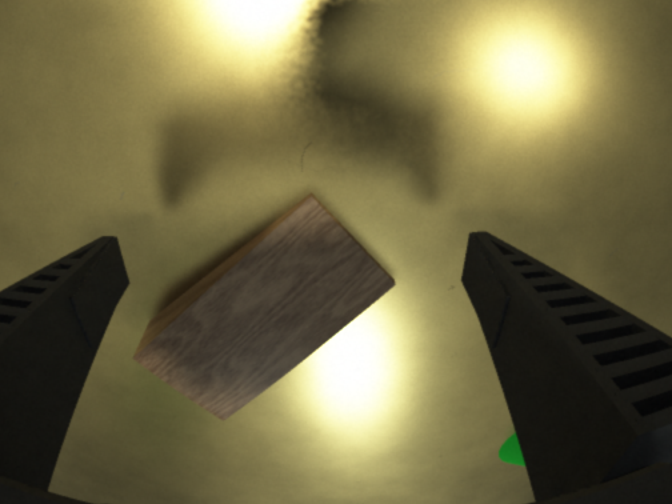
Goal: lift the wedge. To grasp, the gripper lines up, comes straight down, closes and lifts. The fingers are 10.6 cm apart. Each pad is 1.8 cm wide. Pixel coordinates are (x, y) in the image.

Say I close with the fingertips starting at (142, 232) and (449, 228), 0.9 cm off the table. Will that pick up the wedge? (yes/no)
no
